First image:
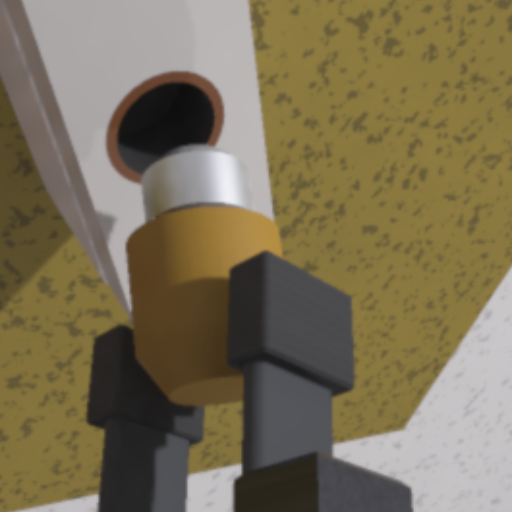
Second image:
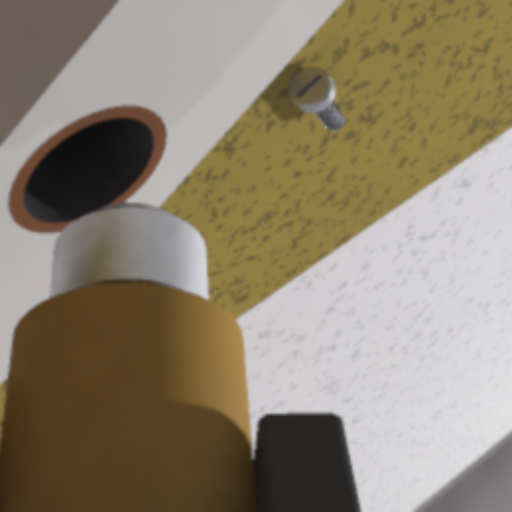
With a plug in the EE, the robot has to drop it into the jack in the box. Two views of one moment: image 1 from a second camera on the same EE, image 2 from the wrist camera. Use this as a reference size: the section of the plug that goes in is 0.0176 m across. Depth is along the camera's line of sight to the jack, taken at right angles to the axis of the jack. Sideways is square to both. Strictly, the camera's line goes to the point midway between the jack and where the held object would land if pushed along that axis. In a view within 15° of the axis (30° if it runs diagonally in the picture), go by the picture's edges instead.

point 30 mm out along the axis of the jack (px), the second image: (221, 374)
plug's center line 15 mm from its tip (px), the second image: (128, 353)
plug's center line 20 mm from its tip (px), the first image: (207, 277)
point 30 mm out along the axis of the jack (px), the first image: (251, 237)
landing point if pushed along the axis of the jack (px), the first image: (166, 130)
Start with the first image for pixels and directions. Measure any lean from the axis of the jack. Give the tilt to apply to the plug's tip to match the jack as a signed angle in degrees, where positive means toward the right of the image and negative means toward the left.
-28°
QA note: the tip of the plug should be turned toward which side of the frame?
Left
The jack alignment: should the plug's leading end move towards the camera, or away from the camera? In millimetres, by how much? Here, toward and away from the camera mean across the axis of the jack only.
0.0 mm
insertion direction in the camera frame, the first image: [-0.50, -0.69, 0.52]
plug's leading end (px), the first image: (193, 164)
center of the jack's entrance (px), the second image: (90, 171)
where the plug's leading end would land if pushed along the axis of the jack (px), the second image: (90, 171)
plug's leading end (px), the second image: (130, 233)
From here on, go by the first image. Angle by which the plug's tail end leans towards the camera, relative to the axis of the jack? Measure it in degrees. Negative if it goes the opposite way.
-12
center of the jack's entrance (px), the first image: (166, 130)
